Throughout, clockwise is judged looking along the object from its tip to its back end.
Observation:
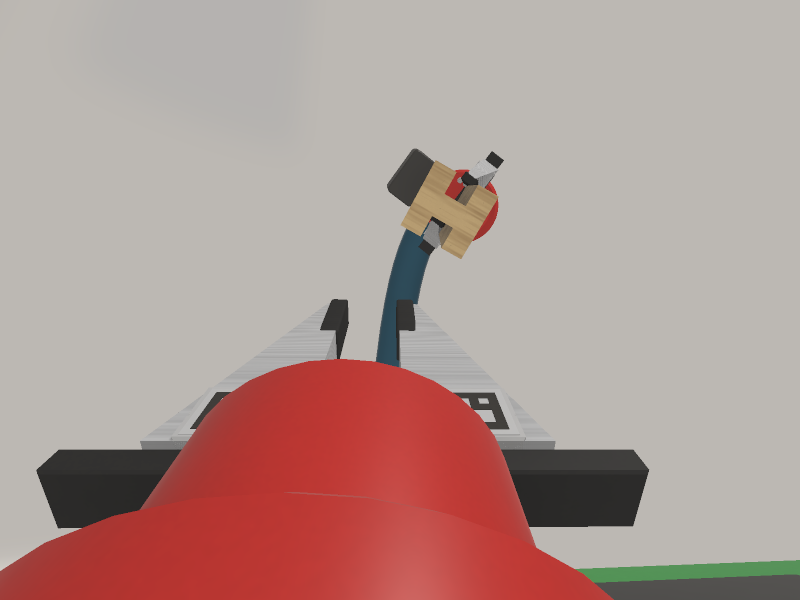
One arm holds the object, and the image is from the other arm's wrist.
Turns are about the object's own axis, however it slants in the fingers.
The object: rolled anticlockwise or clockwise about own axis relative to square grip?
anticlockwise
